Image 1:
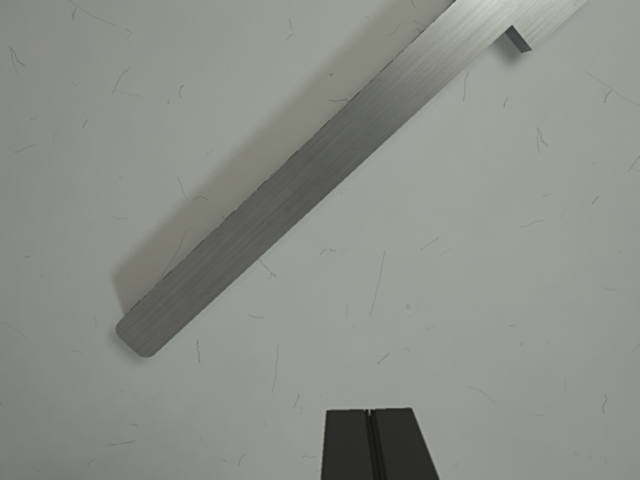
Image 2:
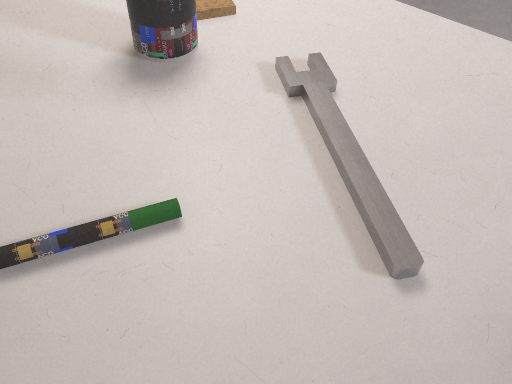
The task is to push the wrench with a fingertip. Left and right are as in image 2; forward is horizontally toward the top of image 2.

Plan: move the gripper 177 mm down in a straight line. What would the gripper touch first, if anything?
The table
